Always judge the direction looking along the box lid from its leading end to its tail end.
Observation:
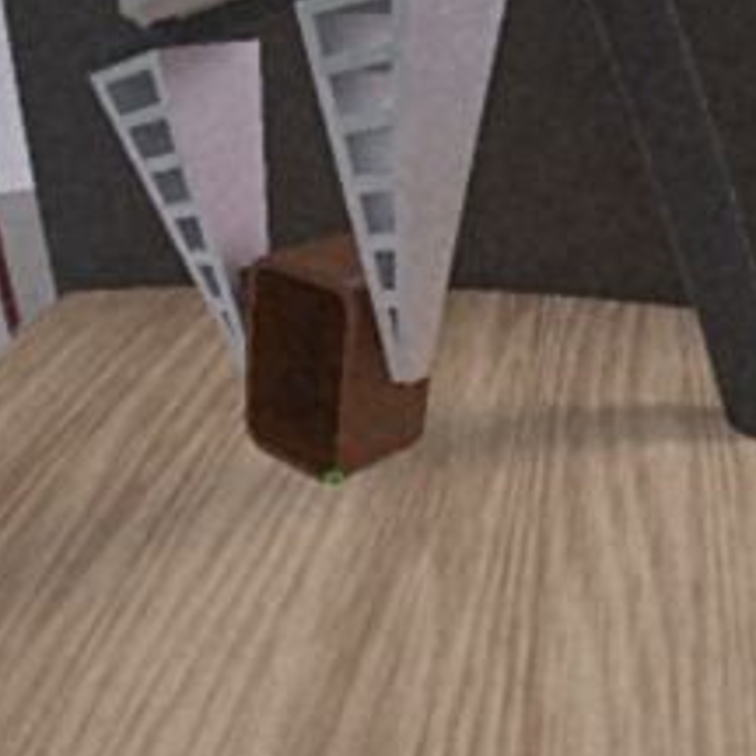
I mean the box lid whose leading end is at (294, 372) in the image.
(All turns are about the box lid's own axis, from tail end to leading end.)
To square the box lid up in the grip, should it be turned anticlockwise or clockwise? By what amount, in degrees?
17 degrees anticlockwise
